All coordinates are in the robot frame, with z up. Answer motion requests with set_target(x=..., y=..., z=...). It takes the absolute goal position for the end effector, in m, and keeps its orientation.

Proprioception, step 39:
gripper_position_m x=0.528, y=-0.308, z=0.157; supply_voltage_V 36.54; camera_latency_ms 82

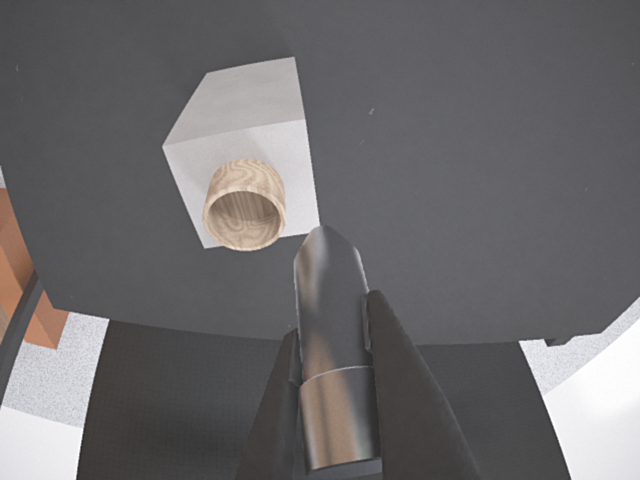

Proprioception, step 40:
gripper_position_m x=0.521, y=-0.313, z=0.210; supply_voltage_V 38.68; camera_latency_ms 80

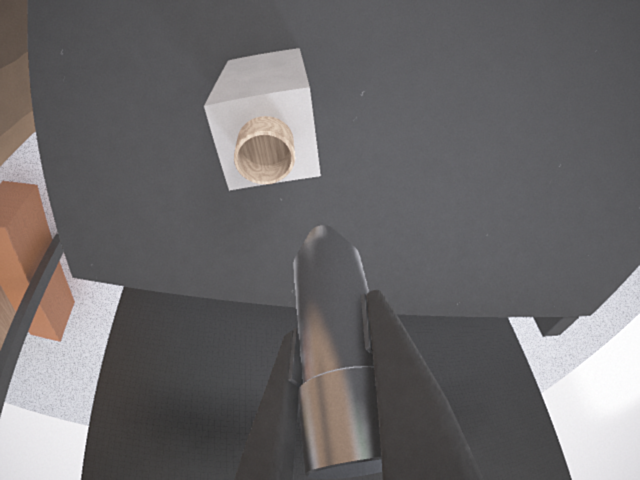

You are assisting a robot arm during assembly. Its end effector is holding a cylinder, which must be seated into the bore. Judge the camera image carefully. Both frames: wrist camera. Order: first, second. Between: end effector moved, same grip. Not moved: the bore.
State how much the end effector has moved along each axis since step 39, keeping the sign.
x=-0.007, y=-0.005, z=0.053
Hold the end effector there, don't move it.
set_target(x=0.521, y=-0.313, z=0.210)
